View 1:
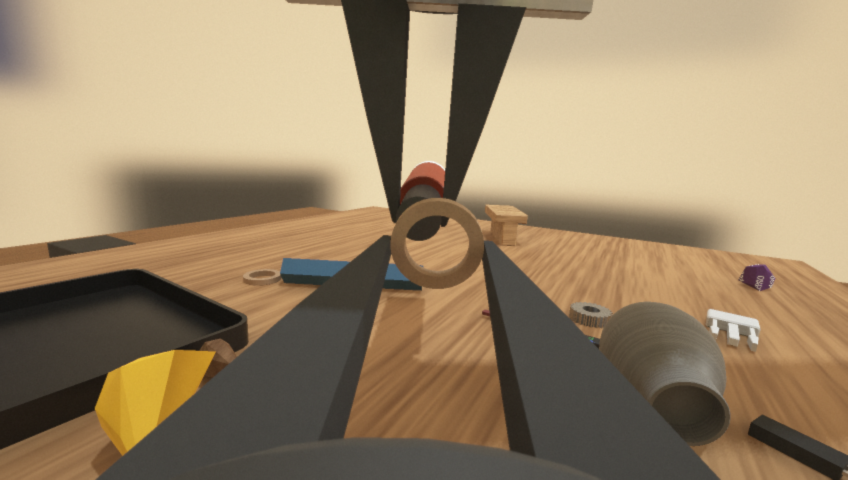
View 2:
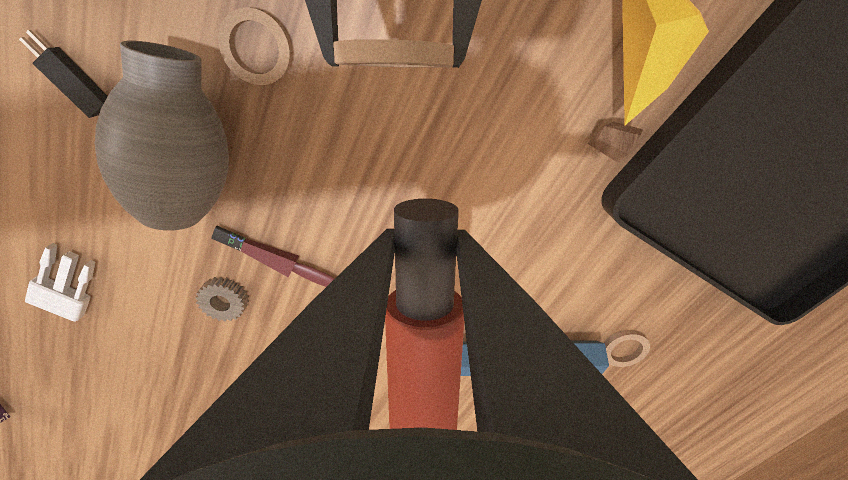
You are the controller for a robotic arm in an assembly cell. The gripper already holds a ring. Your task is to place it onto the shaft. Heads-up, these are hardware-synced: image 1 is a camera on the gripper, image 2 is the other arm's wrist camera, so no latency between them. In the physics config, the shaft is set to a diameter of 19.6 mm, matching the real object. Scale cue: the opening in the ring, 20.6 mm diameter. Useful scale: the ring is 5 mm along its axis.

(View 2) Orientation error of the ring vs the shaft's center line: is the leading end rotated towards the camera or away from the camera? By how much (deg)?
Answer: towards, 3°

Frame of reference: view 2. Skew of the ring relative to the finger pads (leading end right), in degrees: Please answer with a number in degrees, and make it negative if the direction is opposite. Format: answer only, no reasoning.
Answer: -1

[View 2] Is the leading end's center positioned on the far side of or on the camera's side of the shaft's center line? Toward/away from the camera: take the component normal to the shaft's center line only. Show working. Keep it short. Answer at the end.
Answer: View 2: leading end at (394, 65), shaft at (426, 209)
View 1: leading end at (437, 241), shaft at (418, 219)
Let g be the gap along the axis, d the offset away from view 2's camera, and s the offset to the right in view 2
s ≈ -8.6 mm
In view 2 it looks 36.0 mm out along the axis: 0.93 g + 0.35 d + 0.01 s = 36.0
In view 1 it looks 5.6 mm out along the axis: 0.25 g + 0.94 d + 0.22 s = 5.6
Solving: g = 39.8 mm, d = -2.6 mm
So: camera's side
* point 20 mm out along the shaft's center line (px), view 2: (427, 142)
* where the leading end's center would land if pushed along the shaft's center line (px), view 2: (397, 212)
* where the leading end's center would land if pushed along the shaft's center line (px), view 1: (438, 214)
